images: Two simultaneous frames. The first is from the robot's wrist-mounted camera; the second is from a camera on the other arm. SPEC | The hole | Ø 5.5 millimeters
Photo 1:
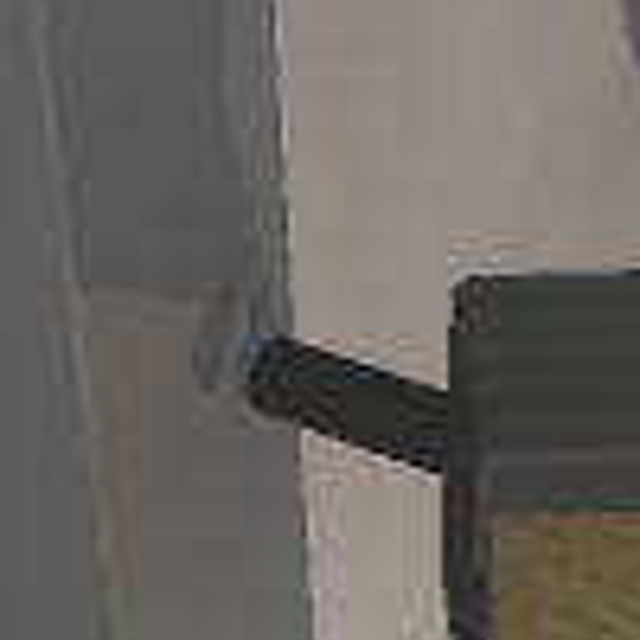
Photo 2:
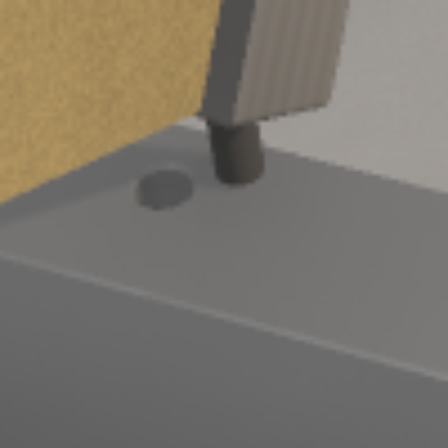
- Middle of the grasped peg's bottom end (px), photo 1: [263, 371]
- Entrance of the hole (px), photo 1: [220, 336]
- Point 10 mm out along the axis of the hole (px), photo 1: [382, 390]
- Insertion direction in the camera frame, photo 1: [-0.85, -0.30, 0.43]
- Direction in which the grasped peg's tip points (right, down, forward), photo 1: [-0.85, -0.30, 0.43]
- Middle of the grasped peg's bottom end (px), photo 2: [240, 172]
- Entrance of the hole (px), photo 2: [163, 185]
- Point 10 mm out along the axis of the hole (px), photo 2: [147, 103]
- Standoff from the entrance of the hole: 0 mm
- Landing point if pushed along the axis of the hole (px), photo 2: [240, 173]
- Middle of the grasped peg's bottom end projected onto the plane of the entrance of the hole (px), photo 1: [260, 370]
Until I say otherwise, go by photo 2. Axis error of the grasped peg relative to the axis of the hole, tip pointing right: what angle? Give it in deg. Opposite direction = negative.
0
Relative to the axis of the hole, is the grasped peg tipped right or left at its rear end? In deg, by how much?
0°
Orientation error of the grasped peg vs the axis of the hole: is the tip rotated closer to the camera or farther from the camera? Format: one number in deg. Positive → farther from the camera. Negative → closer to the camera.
0
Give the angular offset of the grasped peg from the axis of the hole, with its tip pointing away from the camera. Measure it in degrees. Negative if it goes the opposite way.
0
